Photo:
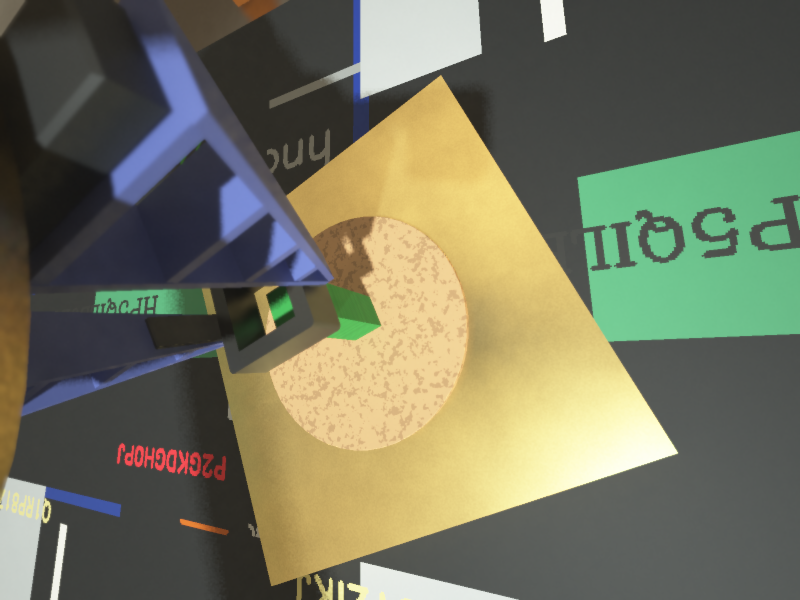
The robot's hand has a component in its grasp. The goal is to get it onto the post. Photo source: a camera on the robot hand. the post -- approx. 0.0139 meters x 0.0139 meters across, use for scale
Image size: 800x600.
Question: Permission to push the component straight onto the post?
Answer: Yes. It's lined up and straight, so push it straight on.

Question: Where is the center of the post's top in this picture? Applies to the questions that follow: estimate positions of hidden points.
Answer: (287, 303)

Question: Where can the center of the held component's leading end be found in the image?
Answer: (287, 306)

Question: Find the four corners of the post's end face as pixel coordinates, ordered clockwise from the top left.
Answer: (265, 294), (297, 273), (310, 312), (277, 332)

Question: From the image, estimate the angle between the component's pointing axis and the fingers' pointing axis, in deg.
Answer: 10 degrees

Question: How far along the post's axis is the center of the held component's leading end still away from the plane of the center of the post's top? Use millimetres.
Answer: 1.3 mm

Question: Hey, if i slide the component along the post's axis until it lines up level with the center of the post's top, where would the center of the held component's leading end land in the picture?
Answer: (289, 306)
